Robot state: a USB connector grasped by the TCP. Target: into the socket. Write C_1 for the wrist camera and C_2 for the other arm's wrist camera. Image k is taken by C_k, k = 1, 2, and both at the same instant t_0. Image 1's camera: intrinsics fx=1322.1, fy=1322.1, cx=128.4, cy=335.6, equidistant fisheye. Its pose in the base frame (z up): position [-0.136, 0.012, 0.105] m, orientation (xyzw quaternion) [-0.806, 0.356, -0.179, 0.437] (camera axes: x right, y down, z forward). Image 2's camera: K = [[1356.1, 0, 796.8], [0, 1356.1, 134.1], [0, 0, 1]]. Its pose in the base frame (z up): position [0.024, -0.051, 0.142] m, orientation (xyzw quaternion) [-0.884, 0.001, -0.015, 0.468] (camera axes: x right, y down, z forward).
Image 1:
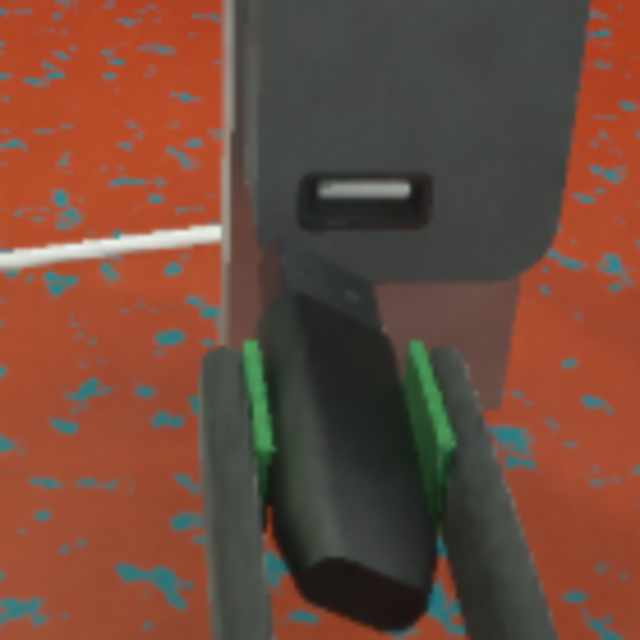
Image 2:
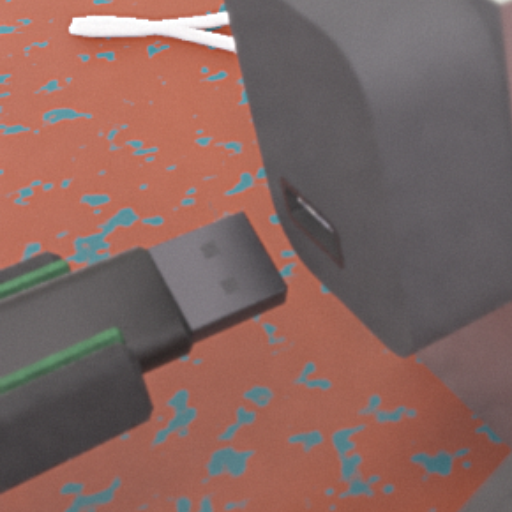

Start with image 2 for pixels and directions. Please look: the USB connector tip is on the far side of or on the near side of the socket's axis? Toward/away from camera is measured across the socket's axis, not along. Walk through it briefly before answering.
Image 2: tip at (265, 256), socket at (311, 222)
Image 1: tip at (315, 274), socket at (365, 201)
Let g be the gap along the axis, d the offset away from image 2's camera, and s the offset downward in image 2
s ≈ 1.5 mm
In image 2 it looks 6.6 mm out along the axis: 0.96 g + 0.28 d = 6.6
In image 1 it looks -7.4 mm across the axis (right is positive): -0.95 d + 0.31 s = -7.4
Solving: g = 4.5 mm, d = 8.3 mm
Final answer: far side
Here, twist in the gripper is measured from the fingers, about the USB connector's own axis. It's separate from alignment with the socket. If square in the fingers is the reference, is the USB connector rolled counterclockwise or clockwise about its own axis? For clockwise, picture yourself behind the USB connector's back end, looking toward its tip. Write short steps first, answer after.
Across its tip, its midline runs from (242, 217) to (288, 295)
Square in the fingers, that would run from (244, 232) to (286, 281)
So it's rolled about 28° clockwise
Final answer: clockwise
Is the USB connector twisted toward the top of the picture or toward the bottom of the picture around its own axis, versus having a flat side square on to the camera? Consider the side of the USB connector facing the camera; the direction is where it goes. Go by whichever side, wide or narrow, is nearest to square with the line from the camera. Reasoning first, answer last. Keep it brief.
Across its tip, its midline runs from (242, 217) to (288, 295)
Square to the camera, that would run from (244, 212) to (285, 300)
So it's rolled about 22° toward the top of the picture
Final answer: up
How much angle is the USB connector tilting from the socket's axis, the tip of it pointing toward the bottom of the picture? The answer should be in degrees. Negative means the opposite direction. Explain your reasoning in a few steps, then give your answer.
Tip at (265, 256)
20 mm back along its center line: (97, 327)
If it were straight, that would be at (100, 330)
The difference has a component of 4.2 px toward the top of the picture
At about 8.71 px/mm, that's 4.2 / 8.71 = 0.5 mm
Its back end leans asin(0.5 / 20) = 1° that way, so its tip points toward the bottom of the picture
Final answer: 1
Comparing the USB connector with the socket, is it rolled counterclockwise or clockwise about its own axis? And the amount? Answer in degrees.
clockwise, 30 degrees
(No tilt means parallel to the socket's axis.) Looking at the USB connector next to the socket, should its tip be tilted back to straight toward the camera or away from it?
Its tip should be tilted back away from the camera.
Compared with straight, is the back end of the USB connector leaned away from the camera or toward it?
Away from the camera
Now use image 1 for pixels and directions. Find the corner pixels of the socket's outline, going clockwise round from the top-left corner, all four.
(308, 181), (424, 181), (420, 221), (306, 222)
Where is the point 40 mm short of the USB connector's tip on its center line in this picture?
(354, 529)
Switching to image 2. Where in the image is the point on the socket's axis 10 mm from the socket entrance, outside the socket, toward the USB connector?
(232, 257)
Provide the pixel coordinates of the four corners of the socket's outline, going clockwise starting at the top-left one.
(283, 183), (333, 230), (340, 262), (291, 215)
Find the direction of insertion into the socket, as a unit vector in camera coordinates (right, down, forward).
[0.72, -0.38, 0.58]
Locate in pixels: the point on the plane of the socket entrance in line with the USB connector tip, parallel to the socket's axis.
(299, 241)
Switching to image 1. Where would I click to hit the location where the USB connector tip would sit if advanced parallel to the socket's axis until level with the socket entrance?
(310, 253)
